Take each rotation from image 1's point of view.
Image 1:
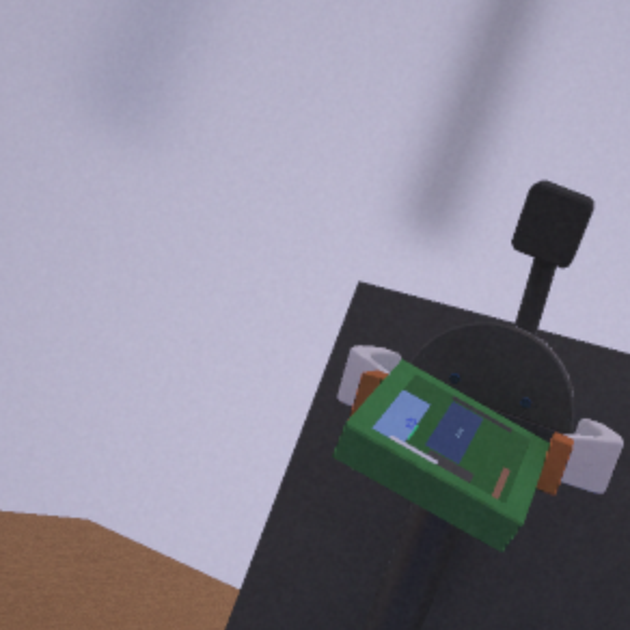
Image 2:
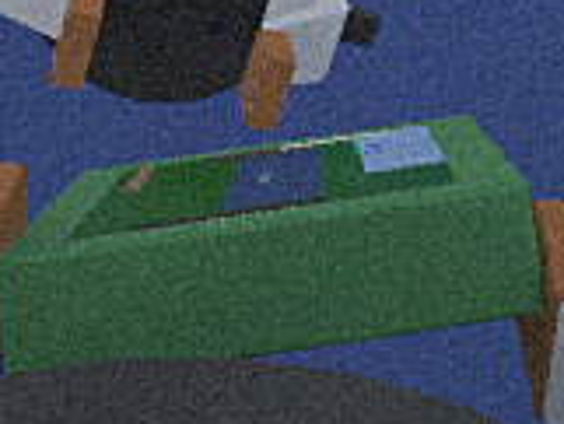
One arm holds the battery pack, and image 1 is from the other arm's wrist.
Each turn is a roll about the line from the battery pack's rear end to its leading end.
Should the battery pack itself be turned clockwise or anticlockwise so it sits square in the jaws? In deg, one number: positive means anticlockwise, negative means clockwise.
12

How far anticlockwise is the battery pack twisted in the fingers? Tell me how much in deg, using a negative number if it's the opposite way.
-12
